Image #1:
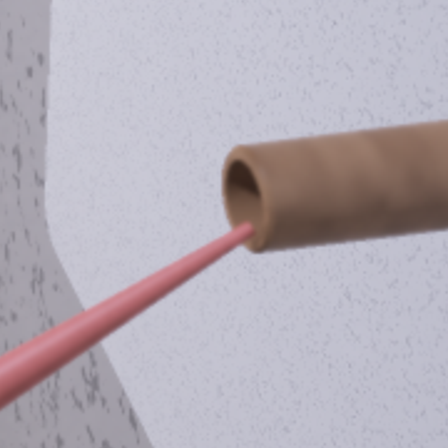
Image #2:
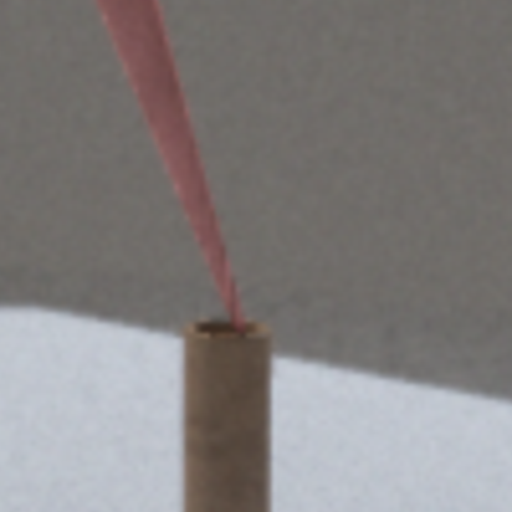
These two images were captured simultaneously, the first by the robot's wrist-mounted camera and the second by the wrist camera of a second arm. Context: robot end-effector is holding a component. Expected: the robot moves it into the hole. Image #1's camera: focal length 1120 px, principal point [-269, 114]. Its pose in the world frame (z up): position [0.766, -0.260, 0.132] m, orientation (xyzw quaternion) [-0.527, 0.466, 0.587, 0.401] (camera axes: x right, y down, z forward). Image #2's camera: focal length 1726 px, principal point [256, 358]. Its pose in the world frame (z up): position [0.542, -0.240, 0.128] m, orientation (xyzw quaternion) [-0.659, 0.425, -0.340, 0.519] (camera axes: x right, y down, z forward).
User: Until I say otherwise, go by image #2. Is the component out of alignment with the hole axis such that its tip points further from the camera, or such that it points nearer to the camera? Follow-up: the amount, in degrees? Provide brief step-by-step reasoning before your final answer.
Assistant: If it were straight, the component would be seen about 78° from end-on
It's seen about 53° from end-on
Its tail end leans 78 - 53 = 25° nearer to the camera, so its tip points further from the camera
Answer: 25° further
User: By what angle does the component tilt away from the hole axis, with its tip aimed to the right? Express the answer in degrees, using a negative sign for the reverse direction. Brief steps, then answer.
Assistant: Tip at [241, 328]
30 mm back along its center line: [167, 116]
If it were straight, that would be at [242, 70]
The difference has a component of 72.9 px to the left
At about 9.08 px/mm, that's 72.9 / 9.08 = 8.0 mm
Its tail end leans asin(8.0 / 30) = 15° that way, so its tip points to the right
Answer: 15
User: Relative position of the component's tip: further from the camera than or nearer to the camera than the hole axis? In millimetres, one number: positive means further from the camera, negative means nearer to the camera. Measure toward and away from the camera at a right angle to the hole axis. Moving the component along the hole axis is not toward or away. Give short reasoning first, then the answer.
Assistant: Image #2: tip at [241, 328], hole at [227, 327]
Image #1: tip at [251, 228], hole at [243, 199]
Let g be the gap along the axis, d the offset away from image #2's camera, and s the offset to the right in image #2
s ≈ 1.6 mm
In image #2 it looks -0.1 mm out along the axis: 0.98 g + 0.21 d = -0.1
In image #1 it looks 2.8 mm across the axis (down is positive): -1.0 d - 0.05 s = 2.8
Solving: g = 0.5 mm, d = -2.9 mm
Answer: -2.9
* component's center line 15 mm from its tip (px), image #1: [118, 310]
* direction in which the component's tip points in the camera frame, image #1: [0.80, -0.57, -0.19]
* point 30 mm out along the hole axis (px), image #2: [228, 73]
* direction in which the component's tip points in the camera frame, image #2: [0.26, 0.75, 0.61]
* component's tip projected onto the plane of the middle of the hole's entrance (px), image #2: [241, 332]
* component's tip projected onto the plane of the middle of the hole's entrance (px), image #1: [256, 227]
